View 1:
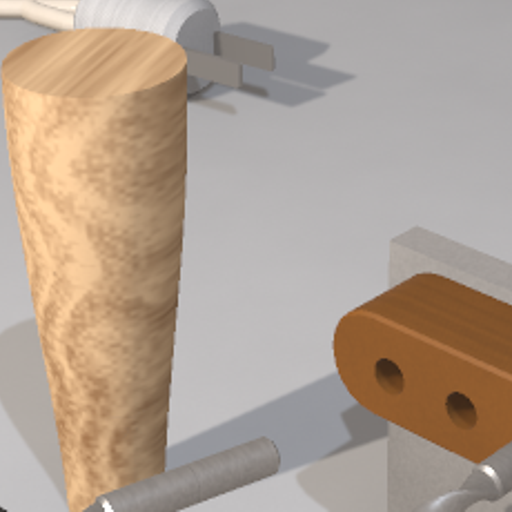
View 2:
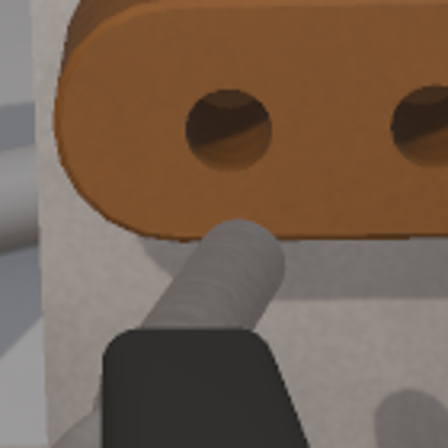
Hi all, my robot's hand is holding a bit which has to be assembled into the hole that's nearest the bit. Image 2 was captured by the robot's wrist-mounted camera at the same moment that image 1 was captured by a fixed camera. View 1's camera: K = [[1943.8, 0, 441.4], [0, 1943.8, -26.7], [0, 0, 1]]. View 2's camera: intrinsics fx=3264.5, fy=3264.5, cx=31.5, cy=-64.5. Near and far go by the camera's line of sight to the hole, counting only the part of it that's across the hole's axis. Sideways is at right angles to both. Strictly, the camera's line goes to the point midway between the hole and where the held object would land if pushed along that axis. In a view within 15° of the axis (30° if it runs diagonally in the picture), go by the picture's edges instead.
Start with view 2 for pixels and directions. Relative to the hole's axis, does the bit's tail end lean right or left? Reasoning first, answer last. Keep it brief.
Leading end at (242, 260)
10 mm back along its center line: (209, 310)
If it were straight, that would be at (243, 319)
The difference has a component of 33.6 px left
At about 17.46 px/mm, that's 33.6 / 17.46 = 1.9 mm
Its tail end leans asin(1.9 / 10) = 11° that way, so its leading end points right
Final answer: left
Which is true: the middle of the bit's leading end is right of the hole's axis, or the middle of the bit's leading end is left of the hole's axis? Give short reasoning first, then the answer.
Leading end at (242, 260), hole at (228, 130)
Gap along the axis ≈ 25.8 mm
Pushed straight in, it lands at (241, 132)
Its miss has a component of 13.2 px right
Scale that way ≈ 14.74 px/mm
Offset = 13.2 / 14.74 = 0.9 mm
Final answer: right
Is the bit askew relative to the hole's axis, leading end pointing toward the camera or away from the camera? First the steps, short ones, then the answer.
Leading end at (242, 260)
10 mm back along its center line: (209, 310)
If it were straight, that would be at (243, 319)
The difference has a component of 7.7 px toward the camera
At about 16.42 px/mm, that's 7.7 / 16.42 = 0.5 mm
Its tail end leans asin(0.5 / 10) = 3° that way, so its leading end points away from the camera
Final answer: away
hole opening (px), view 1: (389, 376)
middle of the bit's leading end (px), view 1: (271, 454)
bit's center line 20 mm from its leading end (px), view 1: (146, 500)
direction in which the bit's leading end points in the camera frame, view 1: [0.78, -0.16, 0.61]
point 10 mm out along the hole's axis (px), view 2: (228, 176)
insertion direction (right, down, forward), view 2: [0.06, -0.24, 0.97]
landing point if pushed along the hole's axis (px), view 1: (393, 379)
